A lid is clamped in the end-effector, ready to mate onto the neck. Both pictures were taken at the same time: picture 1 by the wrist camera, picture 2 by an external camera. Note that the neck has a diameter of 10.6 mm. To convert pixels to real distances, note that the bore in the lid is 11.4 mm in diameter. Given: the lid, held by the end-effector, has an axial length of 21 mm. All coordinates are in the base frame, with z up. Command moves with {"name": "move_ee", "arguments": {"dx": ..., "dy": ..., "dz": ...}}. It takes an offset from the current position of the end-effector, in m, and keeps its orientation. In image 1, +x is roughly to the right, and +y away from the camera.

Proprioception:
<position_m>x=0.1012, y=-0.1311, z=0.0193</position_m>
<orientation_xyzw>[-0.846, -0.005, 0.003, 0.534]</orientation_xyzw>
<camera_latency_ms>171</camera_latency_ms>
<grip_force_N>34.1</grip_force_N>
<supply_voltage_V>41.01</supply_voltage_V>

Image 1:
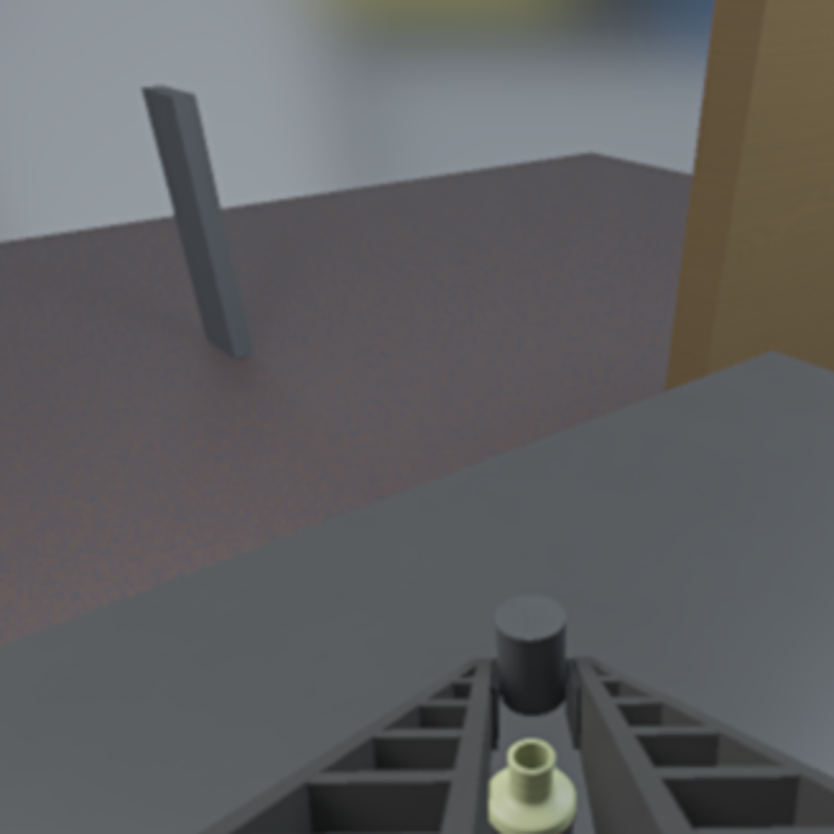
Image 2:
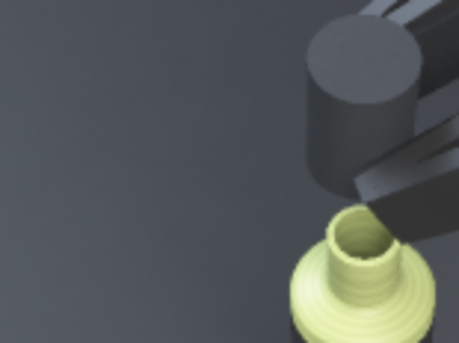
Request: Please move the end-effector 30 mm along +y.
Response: {"name": "move_ee", "arguments": {"dx": 0.0000, "dy": 0.0300, "dz": 0.0000}}

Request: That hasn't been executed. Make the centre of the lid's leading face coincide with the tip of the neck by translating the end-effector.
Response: {"name": "move_ee", "arguments": {"dx": -0.0002, "dy": -0.0011, "dz": -0.0179}}
